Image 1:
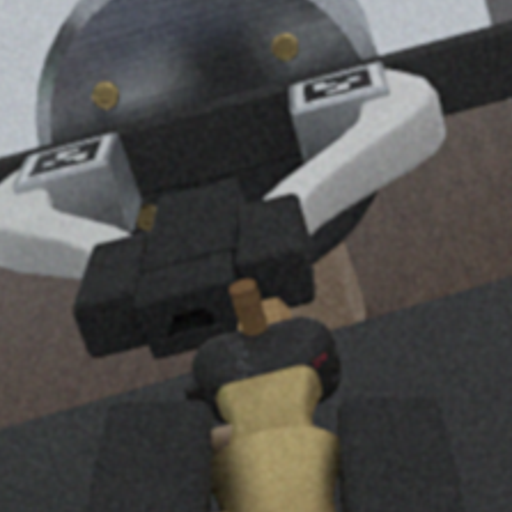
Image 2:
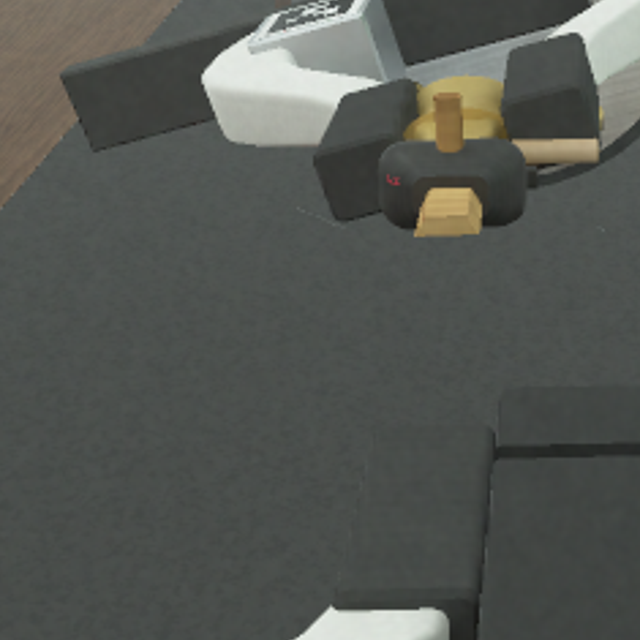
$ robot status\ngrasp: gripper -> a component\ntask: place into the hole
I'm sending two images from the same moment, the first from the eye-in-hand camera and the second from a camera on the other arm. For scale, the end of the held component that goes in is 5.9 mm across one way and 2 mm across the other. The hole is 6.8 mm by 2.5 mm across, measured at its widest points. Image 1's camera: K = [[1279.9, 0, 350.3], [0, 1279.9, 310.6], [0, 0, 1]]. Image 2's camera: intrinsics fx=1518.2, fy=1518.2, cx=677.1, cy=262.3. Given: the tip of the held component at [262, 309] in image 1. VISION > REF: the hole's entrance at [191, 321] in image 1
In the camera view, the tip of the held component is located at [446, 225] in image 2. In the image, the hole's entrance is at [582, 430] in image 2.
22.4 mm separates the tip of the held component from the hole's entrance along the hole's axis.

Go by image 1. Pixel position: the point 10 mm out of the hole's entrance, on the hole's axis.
[187, 356]
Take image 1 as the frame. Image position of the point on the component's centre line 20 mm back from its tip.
[270, 406]
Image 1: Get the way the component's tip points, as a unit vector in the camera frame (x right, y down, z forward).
[-0.10, -0.46, 0.88]
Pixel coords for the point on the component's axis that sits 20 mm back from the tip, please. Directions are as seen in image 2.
[456, 164]
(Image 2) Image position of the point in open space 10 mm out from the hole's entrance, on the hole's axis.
[582, 374]
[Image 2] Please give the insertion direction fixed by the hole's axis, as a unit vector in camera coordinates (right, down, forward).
[0.06, 0.39, -0.92]
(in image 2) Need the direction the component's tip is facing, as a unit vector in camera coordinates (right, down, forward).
[0.09, 0.34, -0.94]
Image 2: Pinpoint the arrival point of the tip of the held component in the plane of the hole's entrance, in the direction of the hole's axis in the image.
[424, 331]
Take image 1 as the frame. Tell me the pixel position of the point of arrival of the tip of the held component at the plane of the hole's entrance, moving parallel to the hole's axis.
[263, 234]
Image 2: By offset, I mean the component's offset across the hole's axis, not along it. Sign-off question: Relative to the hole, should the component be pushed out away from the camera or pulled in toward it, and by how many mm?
Out away from the camera, 7.7 mm
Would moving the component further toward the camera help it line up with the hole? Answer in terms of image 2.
No
